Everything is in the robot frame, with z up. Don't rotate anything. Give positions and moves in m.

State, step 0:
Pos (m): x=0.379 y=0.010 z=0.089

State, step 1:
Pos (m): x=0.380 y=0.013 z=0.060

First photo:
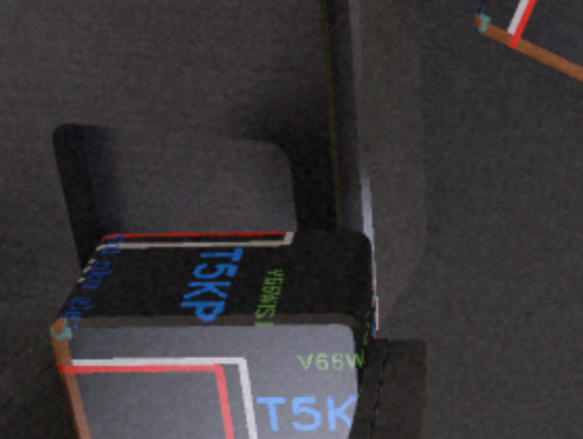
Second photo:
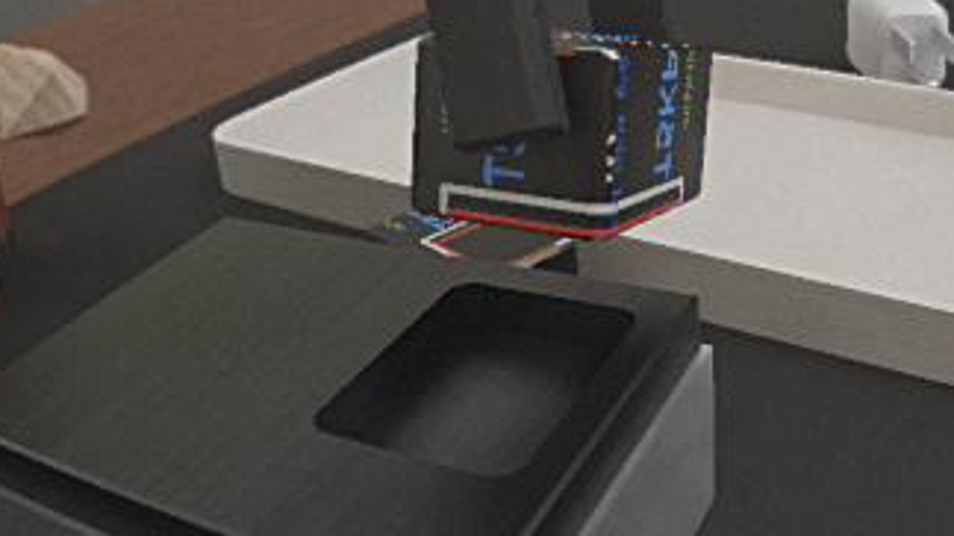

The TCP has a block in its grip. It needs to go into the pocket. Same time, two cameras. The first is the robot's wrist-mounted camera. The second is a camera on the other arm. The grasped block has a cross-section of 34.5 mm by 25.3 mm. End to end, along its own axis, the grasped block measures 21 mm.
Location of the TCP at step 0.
x=0.379 y=0.010 z=0.089

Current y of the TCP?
0.013 m
